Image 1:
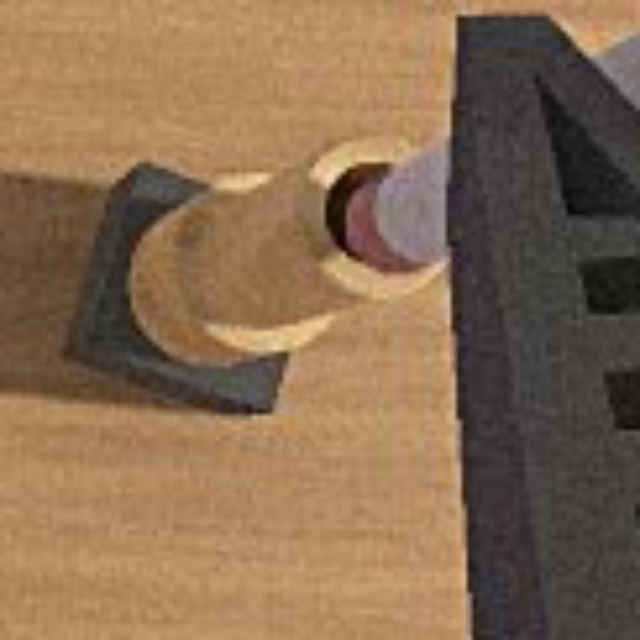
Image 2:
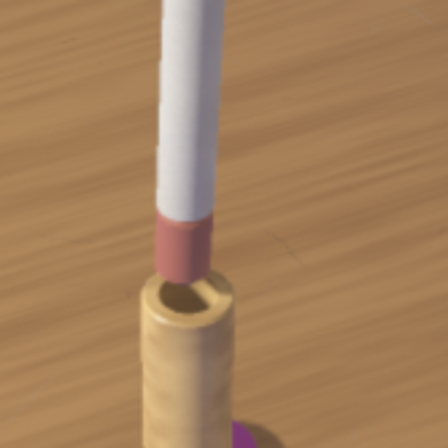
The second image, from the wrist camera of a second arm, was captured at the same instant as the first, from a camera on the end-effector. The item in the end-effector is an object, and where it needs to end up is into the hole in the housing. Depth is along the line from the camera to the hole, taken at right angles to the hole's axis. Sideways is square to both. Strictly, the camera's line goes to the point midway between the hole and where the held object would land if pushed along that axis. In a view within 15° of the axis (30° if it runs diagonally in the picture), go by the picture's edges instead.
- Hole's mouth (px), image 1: [376, 214]
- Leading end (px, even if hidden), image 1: [391, 227]
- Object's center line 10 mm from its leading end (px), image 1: [421, 213]
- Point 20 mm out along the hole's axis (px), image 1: [449, 184]
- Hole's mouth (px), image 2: [188, 293]
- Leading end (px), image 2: [182, 271]
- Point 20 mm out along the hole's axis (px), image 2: [188, 175]
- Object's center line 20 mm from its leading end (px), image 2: [187, 150]
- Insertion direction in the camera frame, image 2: [0.03, 0.71, 0.70]
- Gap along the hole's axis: 3.0 mm
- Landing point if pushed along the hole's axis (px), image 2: [182, 288]
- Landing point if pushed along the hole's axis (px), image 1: [381, 231]
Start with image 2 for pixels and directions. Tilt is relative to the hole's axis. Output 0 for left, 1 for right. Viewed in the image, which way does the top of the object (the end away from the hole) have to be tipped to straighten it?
0
